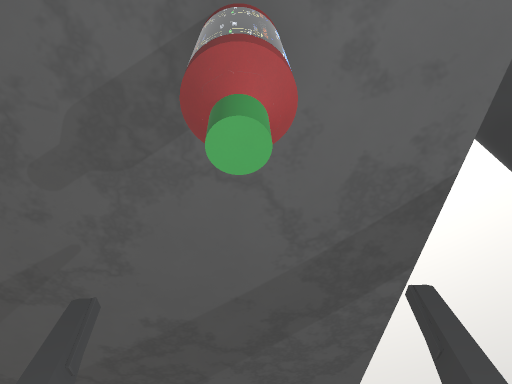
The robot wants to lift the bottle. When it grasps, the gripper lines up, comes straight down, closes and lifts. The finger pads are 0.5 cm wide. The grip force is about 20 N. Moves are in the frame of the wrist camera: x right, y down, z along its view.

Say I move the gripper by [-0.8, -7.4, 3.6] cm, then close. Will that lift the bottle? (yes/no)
yes

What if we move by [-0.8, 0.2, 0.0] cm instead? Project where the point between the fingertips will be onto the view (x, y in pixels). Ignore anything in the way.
[231, 300]

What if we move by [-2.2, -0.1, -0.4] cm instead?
[189, 294]

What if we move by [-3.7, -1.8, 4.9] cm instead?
[179, 229]

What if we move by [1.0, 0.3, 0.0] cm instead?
[282, 304]

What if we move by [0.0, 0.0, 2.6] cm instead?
[254, 277]

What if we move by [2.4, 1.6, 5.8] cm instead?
[301, 292]
